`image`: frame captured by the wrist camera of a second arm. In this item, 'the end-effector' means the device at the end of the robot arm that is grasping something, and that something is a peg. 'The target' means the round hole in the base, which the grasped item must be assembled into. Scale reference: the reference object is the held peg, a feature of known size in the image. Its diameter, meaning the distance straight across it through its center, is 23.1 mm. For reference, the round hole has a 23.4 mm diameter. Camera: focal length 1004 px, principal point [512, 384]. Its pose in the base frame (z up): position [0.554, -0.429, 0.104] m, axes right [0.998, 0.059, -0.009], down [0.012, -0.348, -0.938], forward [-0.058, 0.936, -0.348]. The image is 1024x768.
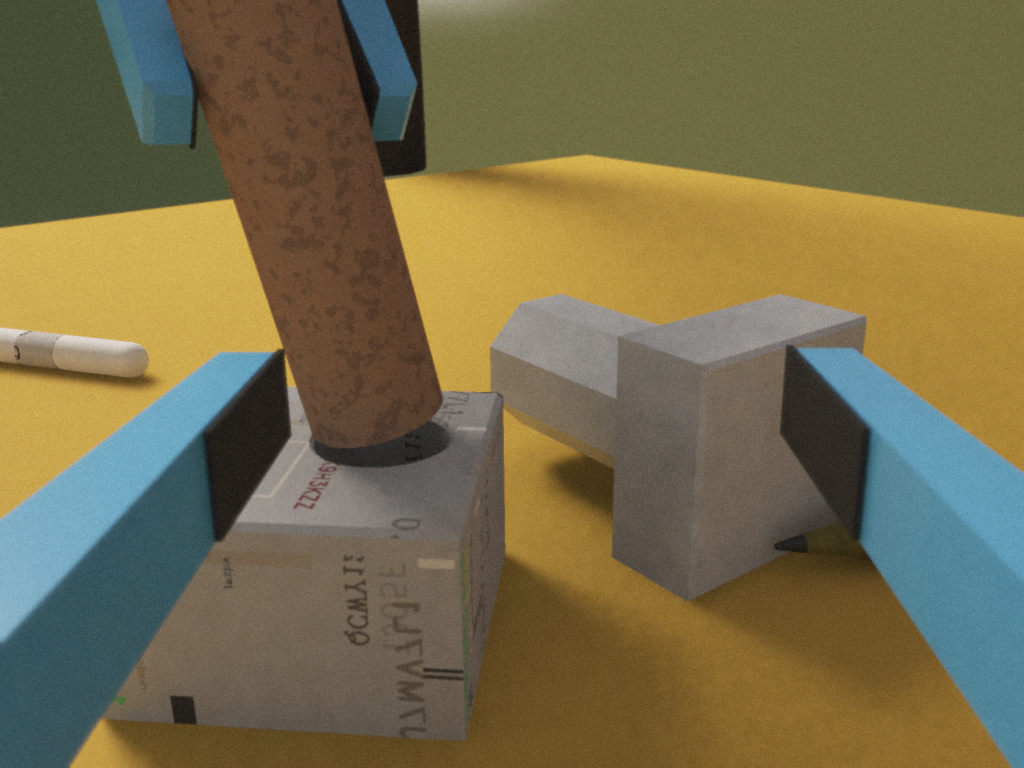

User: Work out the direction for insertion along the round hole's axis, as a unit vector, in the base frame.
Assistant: [0.00, 0.00, -1.00]

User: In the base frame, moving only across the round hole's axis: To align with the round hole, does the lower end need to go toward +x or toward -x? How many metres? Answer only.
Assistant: +x, 0.0007 m

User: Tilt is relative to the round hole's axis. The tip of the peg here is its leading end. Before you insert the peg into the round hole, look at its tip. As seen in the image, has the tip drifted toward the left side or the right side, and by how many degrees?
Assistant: The right side, 12 degrees

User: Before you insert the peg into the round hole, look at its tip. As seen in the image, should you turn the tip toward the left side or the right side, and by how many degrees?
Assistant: The left side, 12 degrees

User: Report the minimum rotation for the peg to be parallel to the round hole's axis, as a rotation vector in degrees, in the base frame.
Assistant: [-6, 11, 0]

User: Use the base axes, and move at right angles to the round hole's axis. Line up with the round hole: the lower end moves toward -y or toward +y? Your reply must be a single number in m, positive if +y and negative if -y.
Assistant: -0.0006

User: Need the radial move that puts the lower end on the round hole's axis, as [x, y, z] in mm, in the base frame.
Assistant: [0.7, -0.6, 0.0]

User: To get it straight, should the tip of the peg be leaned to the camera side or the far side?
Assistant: Lean it 3° to the camera side.

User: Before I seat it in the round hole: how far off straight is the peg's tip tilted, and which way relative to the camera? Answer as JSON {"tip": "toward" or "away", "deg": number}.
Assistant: {"tip": "away", "deg": 3}
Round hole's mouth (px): [382, 437]
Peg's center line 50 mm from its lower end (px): [289, 123]
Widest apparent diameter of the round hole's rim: 137 px
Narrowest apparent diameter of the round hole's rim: 53 px
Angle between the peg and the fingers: 56°
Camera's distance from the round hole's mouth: 17.5 cm
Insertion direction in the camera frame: [0.01, 0.94, 0.35]
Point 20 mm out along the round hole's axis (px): [375, 325]
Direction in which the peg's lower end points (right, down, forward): [0.21, 0.88, 0.42]
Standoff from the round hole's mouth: 0.0042 m
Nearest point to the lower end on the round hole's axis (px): [380, 414]
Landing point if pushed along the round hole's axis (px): [378, 435]
